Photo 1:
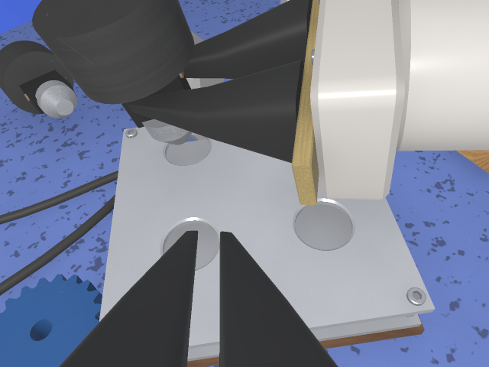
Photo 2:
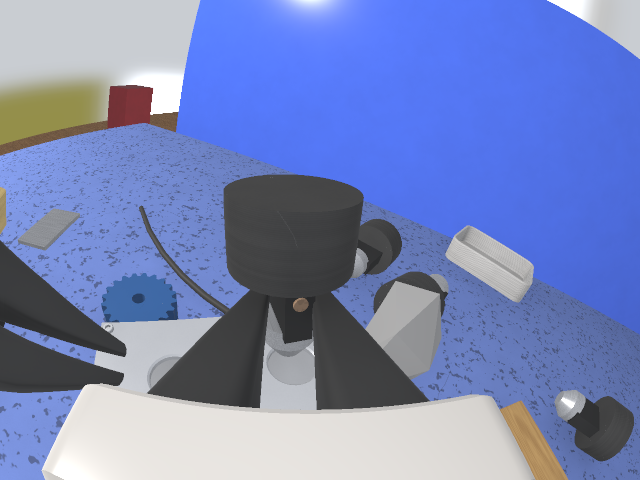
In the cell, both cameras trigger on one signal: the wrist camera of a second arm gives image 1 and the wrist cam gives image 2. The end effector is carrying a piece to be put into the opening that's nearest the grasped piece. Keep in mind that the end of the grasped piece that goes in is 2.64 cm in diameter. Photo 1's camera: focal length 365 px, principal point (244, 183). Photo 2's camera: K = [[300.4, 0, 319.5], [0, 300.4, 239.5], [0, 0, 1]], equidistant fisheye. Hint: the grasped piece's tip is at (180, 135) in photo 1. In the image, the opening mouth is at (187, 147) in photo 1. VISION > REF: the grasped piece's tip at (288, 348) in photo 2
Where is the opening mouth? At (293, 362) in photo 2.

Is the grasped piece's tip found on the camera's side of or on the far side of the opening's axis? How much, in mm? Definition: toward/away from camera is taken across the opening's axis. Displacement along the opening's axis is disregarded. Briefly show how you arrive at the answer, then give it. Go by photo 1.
Photo 1: leading end at (180, 135), opening at (187, 147)
Photo 2: leading end at (288, 348), opening at (293, 362)
Let g be the gap along the axis, d the offset away from photo 1's camera, and s the offset to the right in photo 1
s ≈ -1.8 mm
In photo 1 it looks 6.7 mm out along the axis: 0.72 g + 0.7 d = 6.7
In photo 2 it looks -3.9 mm across the axis (right is positive): 0.8 d + 0.6 s = -3.9
Solving: g = 12.7 mm, d = -3.5 mm
=> Camera's side, 3.5 mm
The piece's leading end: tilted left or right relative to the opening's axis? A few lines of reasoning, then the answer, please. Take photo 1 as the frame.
Leading end at (180, 135)
50 mm back along its center line: (136, 60)
If it were straight, that would be at (154, 53)
The difference has a component of 18.6 px left
At about 2.35 px/mm, that's 18.6 / 2.35 = 7.9 mm
Its rear end leans asin(7.9 / 50) = 9° that way, so its leading end points right
=> Right
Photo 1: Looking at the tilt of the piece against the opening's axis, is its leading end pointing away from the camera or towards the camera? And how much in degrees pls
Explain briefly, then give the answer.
Leading end at (180, 135)
50 mm back along its center line: (136, 60)
If it were straight, that would be at (154, 53)
The difference has a component of 1.1 px towards the camera
At about 1.25 px/mm, that's 1.1 / 1.25 = 0.9 mm
Its rear end leans asin(0.9 / 50) = 1° that way, so its leading end points away from the camera
=> Away, 1 degree
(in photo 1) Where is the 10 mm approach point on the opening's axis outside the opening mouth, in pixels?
(183, 134)
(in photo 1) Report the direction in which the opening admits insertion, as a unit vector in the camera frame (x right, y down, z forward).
[0.09, 0.61, 0.78]
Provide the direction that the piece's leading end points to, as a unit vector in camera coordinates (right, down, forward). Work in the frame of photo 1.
[0.23, 0.55, 0.80]
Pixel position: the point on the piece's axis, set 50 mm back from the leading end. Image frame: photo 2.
(290, 260)
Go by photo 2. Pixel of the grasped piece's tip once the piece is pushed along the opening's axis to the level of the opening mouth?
(285, 362)
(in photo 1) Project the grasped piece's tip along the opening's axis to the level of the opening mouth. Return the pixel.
(185, 152)
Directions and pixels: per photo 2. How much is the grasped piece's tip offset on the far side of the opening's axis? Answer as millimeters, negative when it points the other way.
-0.6
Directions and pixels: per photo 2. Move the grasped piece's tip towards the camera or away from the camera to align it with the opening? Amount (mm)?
Away, 0.6 mm
